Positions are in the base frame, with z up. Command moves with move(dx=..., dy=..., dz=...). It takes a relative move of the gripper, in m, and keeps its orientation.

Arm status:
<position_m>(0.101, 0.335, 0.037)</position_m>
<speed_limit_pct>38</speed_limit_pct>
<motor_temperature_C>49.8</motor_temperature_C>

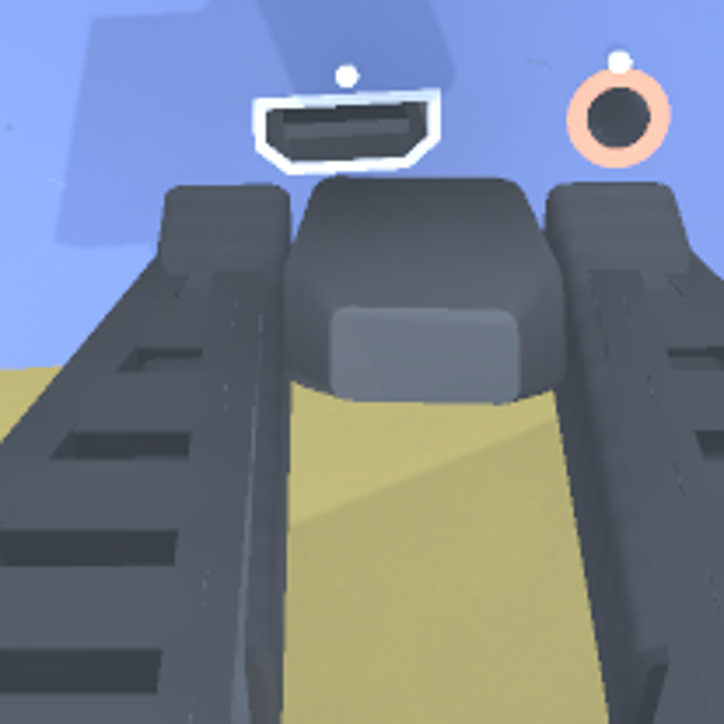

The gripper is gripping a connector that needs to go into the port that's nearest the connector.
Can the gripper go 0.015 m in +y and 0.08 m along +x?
move(dx=0.080, dy=0.015, dz=0.000)
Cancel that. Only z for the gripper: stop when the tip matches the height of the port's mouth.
move(dx=0.000, dy=0.000, dz=-0.004)
